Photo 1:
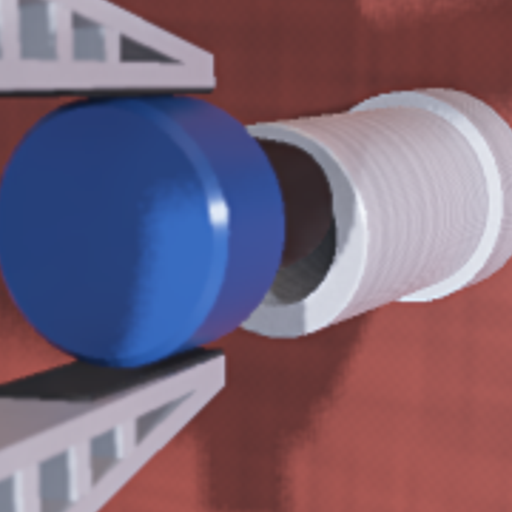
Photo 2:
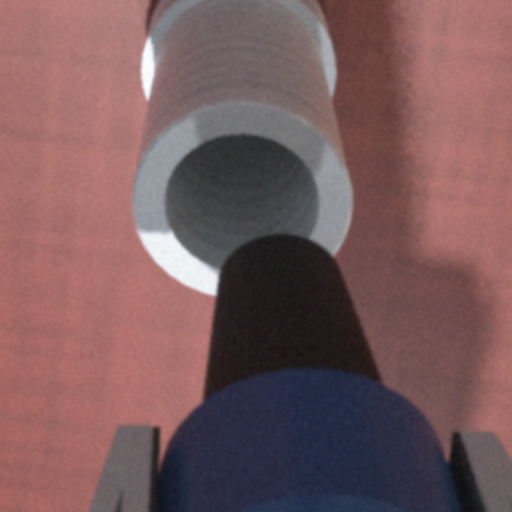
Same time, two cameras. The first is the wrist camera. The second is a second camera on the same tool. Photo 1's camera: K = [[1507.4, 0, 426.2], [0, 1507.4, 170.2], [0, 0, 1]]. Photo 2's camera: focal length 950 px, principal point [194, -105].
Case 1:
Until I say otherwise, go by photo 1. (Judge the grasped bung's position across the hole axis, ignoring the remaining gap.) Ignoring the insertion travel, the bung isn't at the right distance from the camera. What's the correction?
Move it farther from the camera.
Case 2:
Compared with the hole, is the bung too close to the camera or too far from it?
Too close
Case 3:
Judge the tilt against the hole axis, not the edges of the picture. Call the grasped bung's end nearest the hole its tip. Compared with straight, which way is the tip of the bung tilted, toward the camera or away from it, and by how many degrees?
Away from the camera, 5°
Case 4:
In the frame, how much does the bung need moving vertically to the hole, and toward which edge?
3.3 mm, toward the bottom edge
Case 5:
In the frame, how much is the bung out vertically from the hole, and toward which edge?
3.3 mm, toward the top edge
